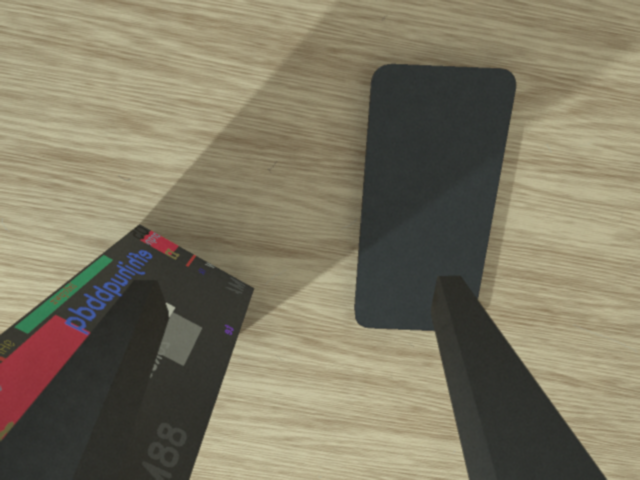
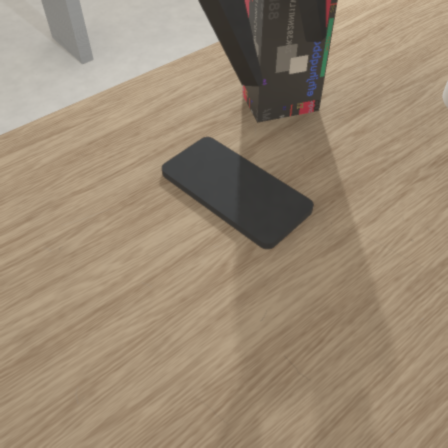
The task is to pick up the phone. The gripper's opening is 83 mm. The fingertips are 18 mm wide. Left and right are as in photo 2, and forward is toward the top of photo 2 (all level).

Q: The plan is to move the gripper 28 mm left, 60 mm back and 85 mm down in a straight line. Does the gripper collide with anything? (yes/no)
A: no
